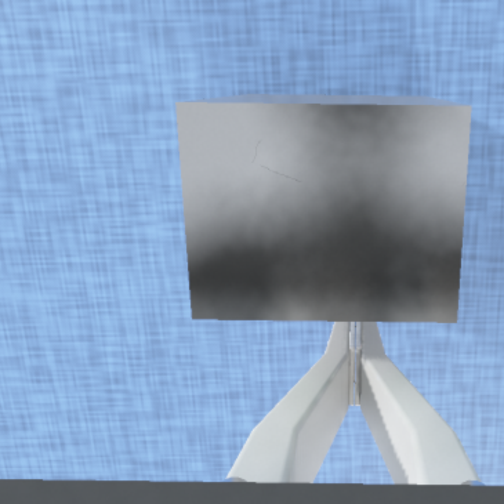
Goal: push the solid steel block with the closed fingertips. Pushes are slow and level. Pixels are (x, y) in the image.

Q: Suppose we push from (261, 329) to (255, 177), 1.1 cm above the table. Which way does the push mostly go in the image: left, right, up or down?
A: up

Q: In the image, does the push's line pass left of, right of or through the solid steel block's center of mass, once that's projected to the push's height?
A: Left of it

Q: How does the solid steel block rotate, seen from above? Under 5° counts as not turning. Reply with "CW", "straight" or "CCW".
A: CW
